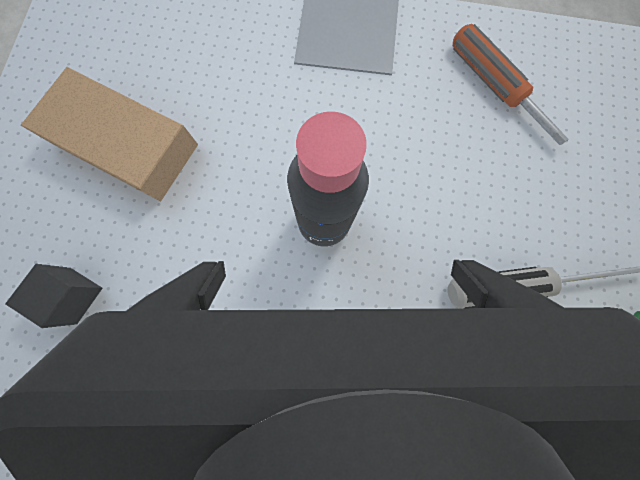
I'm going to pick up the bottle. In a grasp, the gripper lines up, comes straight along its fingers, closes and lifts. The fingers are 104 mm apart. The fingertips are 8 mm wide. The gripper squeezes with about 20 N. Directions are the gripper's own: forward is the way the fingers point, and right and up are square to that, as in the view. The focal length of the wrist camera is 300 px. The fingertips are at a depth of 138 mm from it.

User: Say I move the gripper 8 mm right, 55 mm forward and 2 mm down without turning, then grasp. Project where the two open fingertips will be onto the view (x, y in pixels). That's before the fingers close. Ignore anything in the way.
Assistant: [262, 228] and [427, 227]

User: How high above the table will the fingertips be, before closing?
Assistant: 45 mm

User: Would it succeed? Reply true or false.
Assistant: false
